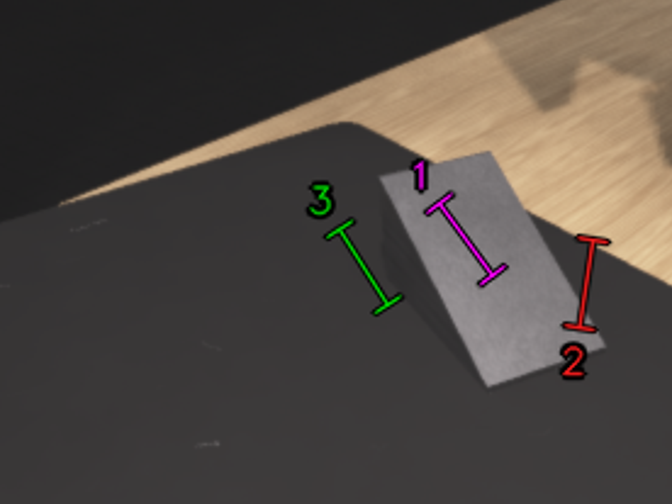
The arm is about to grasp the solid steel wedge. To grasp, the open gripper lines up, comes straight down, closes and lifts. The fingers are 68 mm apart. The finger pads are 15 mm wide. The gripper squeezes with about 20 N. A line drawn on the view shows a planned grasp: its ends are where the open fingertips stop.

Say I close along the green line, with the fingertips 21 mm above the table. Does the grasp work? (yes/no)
no
